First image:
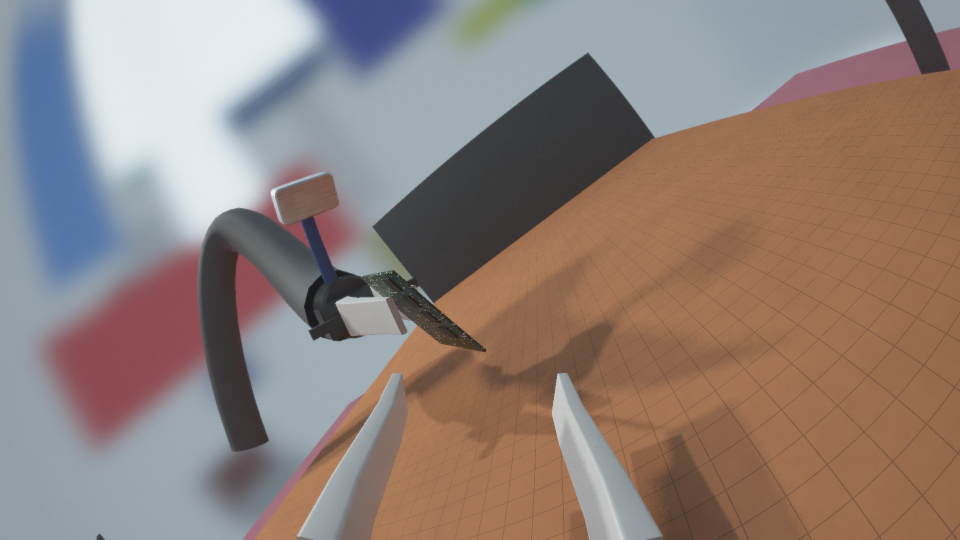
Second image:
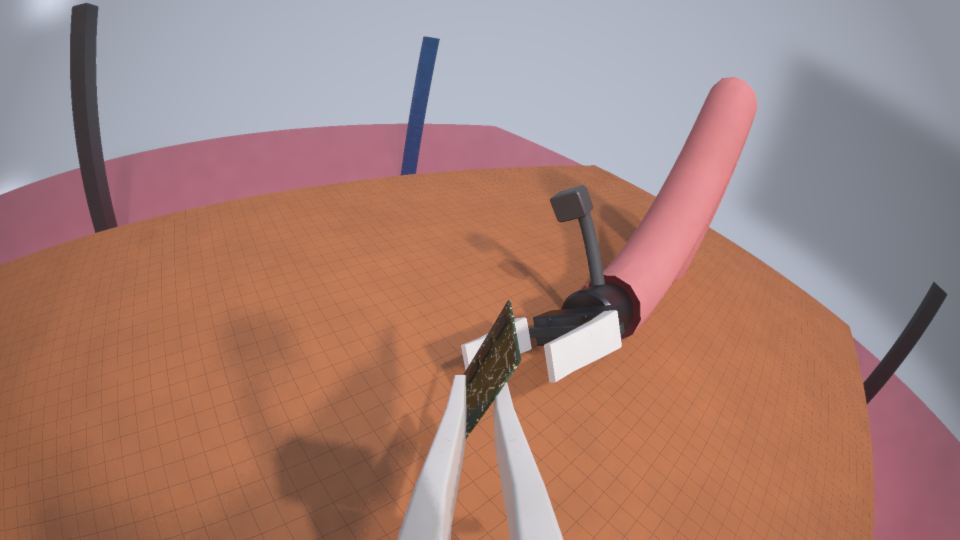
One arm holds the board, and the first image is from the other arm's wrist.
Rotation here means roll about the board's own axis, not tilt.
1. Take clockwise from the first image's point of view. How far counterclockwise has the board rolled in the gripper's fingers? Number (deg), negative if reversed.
27
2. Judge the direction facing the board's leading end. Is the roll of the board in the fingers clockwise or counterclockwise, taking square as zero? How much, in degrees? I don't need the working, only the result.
27° counterclockwise
